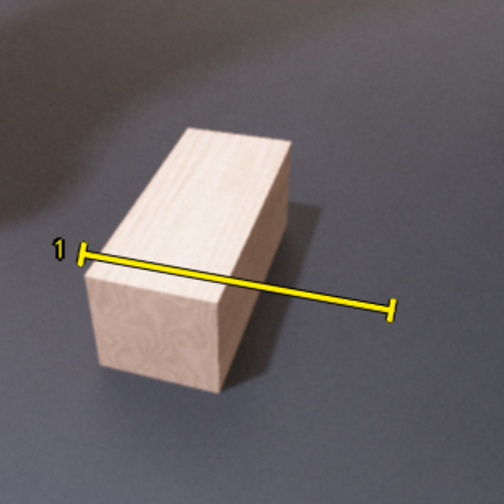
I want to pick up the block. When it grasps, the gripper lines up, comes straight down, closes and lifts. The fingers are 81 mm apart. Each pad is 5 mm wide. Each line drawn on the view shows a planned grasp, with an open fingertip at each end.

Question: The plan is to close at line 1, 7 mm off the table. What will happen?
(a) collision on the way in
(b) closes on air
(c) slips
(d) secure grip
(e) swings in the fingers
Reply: d
